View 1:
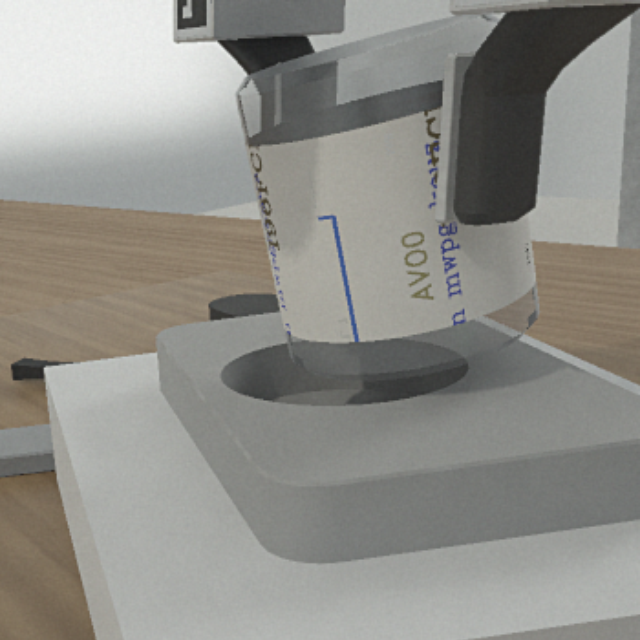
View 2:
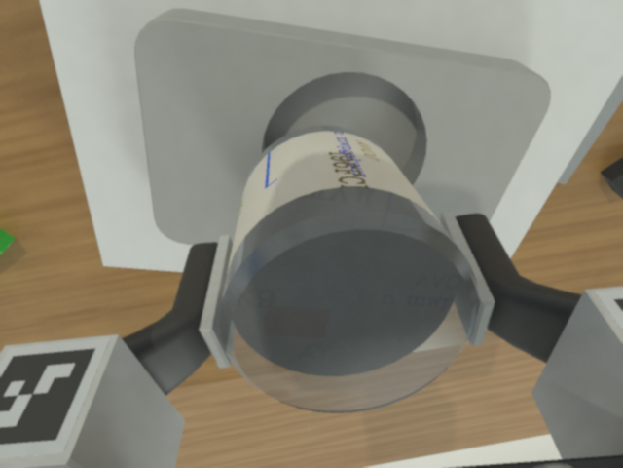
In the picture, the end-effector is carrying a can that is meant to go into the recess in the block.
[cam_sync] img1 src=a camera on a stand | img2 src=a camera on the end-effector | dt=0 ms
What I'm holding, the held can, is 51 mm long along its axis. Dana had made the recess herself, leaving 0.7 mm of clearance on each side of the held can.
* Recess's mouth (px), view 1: (340, 367)
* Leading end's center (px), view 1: (411, 339)
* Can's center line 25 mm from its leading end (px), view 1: (387, 203)
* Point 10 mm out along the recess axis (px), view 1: (339, 314)
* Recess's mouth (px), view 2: (344, 157)
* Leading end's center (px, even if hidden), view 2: (322, 201)
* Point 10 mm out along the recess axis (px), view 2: (348, 176)
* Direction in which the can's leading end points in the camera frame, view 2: [-0.07, -0.49, 0.87]
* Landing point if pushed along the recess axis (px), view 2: (321, 192)
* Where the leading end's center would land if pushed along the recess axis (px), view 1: (411, 365)
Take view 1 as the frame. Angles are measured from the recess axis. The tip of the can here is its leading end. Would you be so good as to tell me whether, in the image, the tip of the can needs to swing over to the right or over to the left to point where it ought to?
It needs to swing 9° over to the left.
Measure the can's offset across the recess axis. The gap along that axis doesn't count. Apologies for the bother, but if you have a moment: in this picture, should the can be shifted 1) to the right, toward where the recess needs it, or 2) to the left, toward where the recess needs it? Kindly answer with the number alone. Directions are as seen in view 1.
2
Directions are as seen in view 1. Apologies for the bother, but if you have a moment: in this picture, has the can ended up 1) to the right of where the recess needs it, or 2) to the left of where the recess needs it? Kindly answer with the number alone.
1
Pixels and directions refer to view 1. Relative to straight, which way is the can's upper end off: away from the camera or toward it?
Its upper end is off toward the camera.
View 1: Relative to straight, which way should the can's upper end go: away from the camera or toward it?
Its upper end should go away from the camera.
